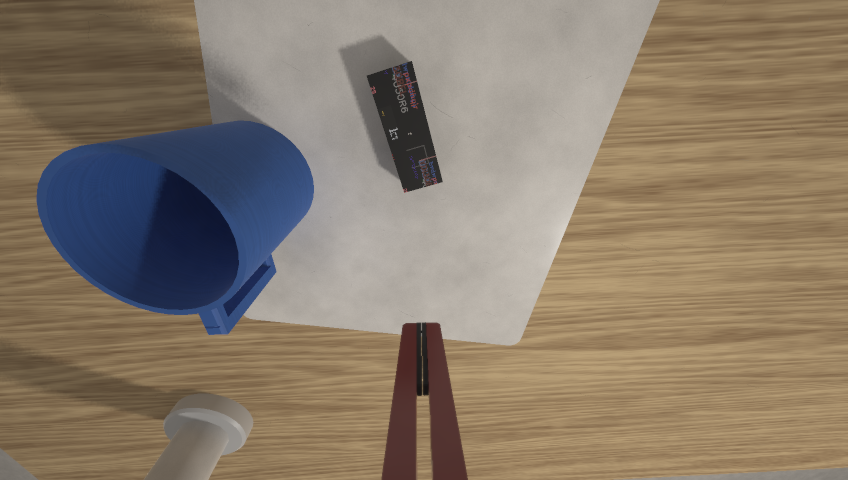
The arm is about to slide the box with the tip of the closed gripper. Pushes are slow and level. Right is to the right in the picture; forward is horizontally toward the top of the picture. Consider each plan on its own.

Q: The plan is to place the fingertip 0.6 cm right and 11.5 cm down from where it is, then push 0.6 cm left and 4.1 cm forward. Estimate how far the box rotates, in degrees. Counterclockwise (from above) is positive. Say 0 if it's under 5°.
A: 0

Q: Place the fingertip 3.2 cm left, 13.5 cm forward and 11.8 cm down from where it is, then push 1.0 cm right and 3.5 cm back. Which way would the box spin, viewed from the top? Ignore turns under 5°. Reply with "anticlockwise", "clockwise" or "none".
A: none

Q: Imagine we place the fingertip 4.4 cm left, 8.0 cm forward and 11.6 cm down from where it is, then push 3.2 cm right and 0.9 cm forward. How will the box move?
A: It slides, and turns clockwise by about 30° (seen from above).

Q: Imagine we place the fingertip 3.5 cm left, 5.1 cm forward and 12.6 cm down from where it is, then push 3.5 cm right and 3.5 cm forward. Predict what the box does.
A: It slides, and turns clockwise by about 25° (seen from above).

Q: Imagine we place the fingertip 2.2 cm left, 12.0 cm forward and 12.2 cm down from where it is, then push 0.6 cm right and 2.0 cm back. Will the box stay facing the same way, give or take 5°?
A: Yes.

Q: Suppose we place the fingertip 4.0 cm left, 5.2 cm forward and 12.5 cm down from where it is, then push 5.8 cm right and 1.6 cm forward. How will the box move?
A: It slides, and turns counterclockwise by about 55° (seen from above).

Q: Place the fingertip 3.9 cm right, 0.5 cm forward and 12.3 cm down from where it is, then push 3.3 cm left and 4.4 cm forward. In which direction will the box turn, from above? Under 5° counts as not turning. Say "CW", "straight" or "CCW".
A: straight

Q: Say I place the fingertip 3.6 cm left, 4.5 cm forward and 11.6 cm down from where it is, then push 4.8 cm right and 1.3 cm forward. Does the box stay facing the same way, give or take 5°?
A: No.

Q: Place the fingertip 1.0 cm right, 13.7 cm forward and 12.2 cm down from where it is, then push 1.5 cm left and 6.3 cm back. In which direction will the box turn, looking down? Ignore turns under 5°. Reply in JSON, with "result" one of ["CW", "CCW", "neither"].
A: {"result": "CCW"}

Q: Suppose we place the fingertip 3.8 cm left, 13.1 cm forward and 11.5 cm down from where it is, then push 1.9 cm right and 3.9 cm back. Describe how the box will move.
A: It slides along with almost no turn.
